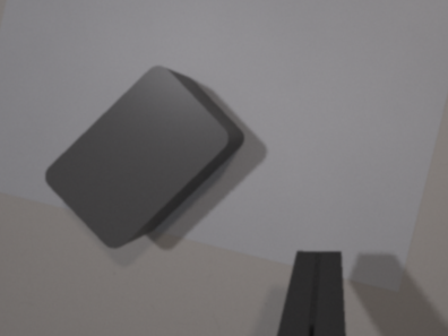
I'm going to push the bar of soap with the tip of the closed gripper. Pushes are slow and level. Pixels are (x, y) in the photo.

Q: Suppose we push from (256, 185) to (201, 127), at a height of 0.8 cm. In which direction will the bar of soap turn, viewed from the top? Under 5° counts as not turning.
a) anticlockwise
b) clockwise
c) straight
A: a
